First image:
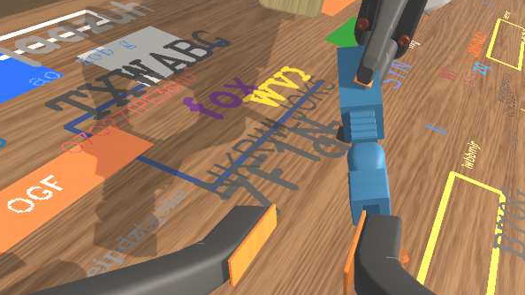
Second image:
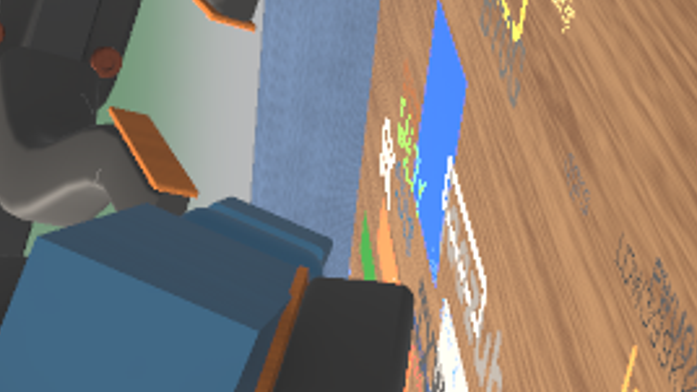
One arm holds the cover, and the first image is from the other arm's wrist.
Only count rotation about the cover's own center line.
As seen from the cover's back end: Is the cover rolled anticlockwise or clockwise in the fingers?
clockwise

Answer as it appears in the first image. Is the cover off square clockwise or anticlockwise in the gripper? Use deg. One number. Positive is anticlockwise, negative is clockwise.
19

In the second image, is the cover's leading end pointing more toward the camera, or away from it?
away

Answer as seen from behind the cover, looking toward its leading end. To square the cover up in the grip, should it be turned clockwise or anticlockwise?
anticlockwise

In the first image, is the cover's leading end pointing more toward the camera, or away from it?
toward
